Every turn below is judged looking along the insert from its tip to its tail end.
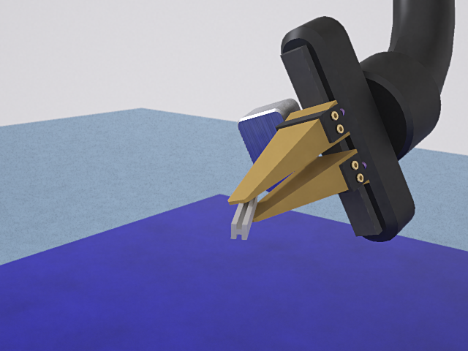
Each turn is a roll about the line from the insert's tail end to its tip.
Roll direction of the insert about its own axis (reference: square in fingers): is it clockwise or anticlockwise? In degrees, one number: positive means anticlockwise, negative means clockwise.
-26
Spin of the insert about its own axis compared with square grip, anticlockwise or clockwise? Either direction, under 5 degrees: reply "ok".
Clockwise
